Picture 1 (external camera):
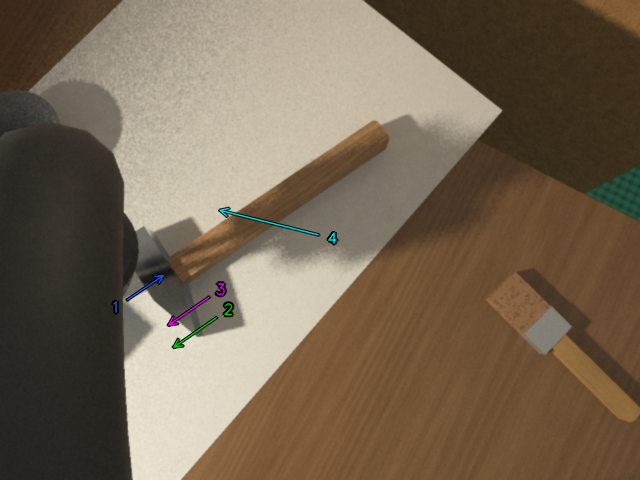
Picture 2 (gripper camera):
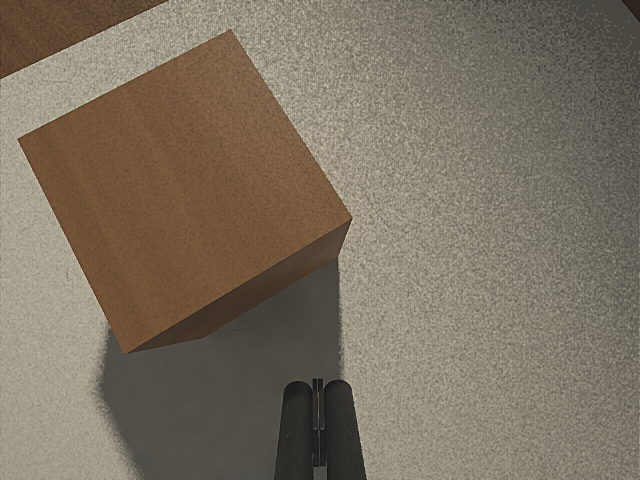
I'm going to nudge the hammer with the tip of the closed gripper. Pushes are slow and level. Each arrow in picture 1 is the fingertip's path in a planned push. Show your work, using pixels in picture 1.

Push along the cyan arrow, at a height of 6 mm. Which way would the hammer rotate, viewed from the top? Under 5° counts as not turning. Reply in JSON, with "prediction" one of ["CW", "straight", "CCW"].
Center of mass: [176, 266]
Path: [318, 234] to [220, 210]
Looking along the push, its line passes 65 mm right of the center of mass.
Pushing on the right turns it counterclockwise.
Answer: {"prediction": "CCW"}
